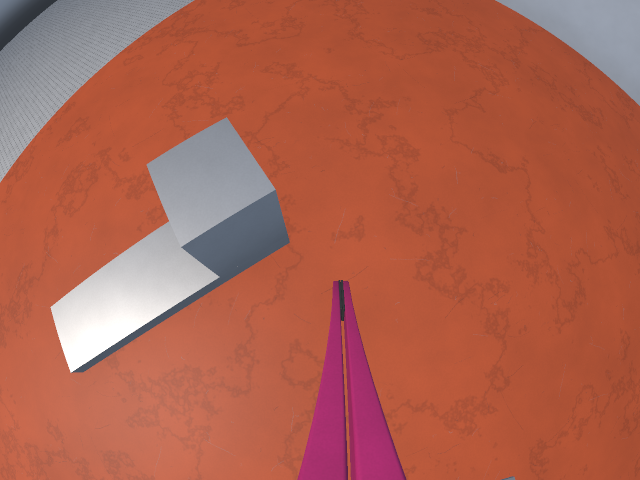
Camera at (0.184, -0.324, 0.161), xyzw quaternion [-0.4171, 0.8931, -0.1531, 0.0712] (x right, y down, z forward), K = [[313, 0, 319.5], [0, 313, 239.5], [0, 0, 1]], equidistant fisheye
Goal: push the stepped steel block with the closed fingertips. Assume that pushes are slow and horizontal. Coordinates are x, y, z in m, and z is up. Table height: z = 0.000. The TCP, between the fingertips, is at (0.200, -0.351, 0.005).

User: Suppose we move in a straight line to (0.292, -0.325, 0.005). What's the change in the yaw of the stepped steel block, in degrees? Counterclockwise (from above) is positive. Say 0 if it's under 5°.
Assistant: 38

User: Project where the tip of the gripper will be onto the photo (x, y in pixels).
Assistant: (204, 193)

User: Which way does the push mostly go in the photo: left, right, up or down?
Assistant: left
